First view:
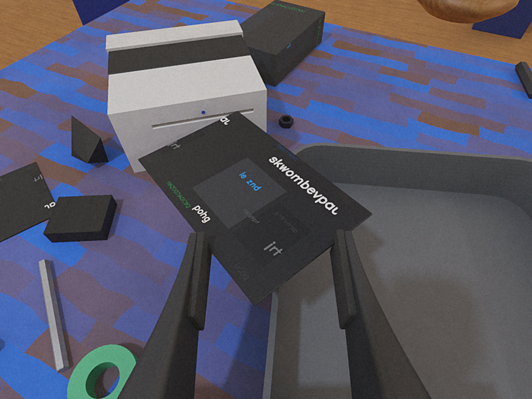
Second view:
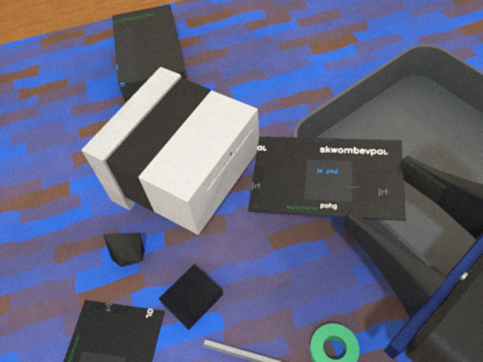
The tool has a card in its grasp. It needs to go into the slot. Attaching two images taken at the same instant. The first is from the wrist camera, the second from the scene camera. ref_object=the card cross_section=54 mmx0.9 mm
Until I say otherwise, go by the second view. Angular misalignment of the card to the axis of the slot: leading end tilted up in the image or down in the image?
Down
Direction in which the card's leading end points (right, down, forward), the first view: [-0.62, -0.58, 0.53]
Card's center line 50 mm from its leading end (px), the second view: [338, 175]

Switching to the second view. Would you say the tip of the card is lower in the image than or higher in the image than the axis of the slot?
Lower

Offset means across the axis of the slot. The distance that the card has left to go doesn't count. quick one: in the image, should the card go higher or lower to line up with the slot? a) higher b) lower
a
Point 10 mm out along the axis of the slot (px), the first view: [207, 130]

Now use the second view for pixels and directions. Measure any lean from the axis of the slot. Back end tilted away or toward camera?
away

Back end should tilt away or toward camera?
toward
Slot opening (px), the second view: [231, 157]
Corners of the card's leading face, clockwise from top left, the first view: [140, 157], [235, 111], [235, 113], [141, 159]
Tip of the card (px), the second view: [253, 172]
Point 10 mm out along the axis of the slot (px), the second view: [244, 163]
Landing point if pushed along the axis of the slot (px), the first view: [185, 106]
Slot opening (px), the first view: [204, 118]
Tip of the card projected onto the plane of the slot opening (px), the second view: [222, 158]
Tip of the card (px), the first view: [190, 134]

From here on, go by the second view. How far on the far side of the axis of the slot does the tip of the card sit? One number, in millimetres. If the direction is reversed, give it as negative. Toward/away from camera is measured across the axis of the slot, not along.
-12.4
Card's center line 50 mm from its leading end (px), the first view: [254, 194]

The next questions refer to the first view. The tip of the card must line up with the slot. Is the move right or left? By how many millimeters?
Right, 8.3 mm

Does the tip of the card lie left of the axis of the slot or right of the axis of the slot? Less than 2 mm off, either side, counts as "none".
Left

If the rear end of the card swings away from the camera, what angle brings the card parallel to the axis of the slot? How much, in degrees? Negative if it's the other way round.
3

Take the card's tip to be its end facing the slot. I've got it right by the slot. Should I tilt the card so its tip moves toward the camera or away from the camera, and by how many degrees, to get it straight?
Tip toward the camera, 3°
